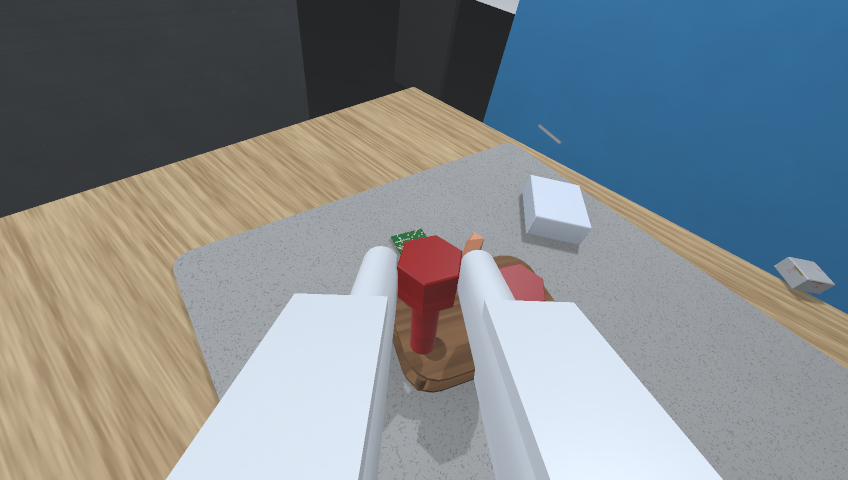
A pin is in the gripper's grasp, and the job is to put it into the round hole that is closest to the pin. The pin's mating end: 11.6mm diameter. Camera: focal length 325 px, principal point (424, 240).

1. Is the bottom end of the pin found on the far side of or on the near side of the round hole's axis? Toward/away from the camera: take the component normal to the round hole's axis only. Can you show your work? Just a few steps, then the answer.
Leading end at (422, 343), round hole at (434, 348)
Gap along the axis ≈ 9.1 mm
Pushed straight in, it lands at (419, 351)
Its miss has a component of 8.0 px to the near side
Scale that way ≈ 1.91 px/mm
Offset = 8.0 / 1.91 = 4.2 mm
So: Near side
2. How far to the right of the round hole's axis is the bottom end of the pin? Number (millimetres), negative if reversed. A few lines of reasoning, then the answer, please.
Leading end at (422, 343), round hole at (434, 348)
Gap along the axis ≈ 9.1 mm
Pushed straight in, it lands at (419, 351)
Its miss has a component of 12.9 px left
Scale that way ≈ 2.04 px/mm
Offset = 12.9 / 2.04 = 6.3 mm
So: -6.3
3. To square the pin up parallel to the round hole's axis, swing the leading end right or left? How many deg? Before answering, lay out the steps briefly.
Leading end at (422, 343)
50 mm back along its center line: (429, 275)
If it were straight, that would be at (442, 281)
The difference has a component of 14.8 px left
At about 2.77 px/mm, that's 14.8 / 2.77 = 5.3 mm
Its back end leans asin(5.3 / 50) = 6° that way, so its leading end points right
So: Left, 6°
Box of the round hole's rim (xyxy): [422, 336, 446, 360]
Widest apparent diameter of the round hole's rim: 25 px
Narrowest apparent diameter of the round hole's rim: 23 px
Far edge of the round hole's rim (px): (438, 337)
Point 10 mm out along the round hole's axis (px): (437, 339)
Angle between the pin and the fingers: 67°
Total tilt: 6°
